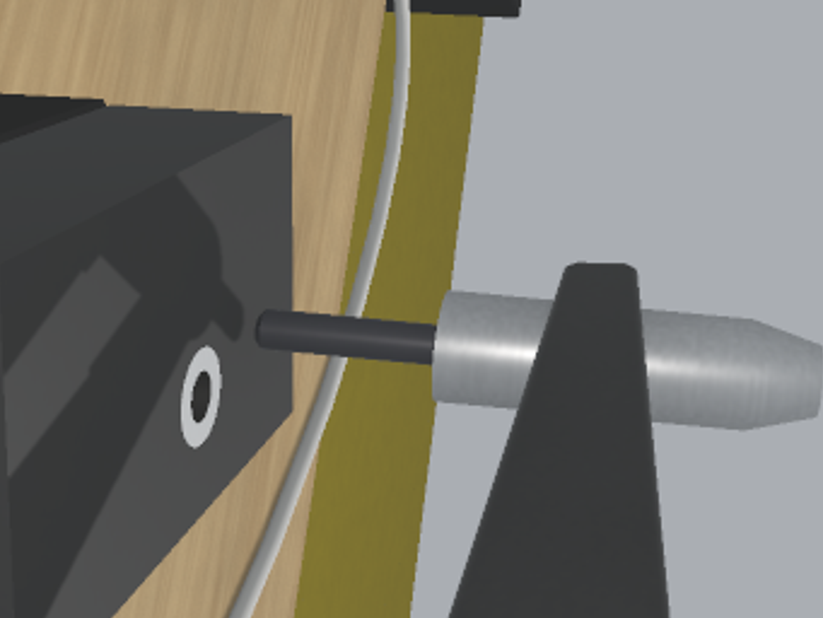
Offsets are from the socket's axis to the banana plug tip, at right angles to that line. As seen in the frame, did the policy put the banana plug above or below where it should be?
Above

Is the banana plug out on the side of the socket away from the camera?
Yes

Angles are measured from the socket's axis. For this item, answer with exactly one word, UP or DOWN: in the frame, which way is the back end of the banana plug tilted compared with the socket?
DOWN

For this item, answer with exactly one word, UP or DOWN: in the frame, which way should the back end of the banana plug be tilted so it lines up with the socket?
UP

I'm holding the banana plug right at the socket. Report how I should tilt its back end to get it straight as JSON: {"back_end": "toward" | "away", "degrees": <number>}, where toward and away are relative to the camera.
{"back_end": "toward", "degrees": 4}

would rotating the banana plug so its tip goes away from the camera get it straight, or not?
yes
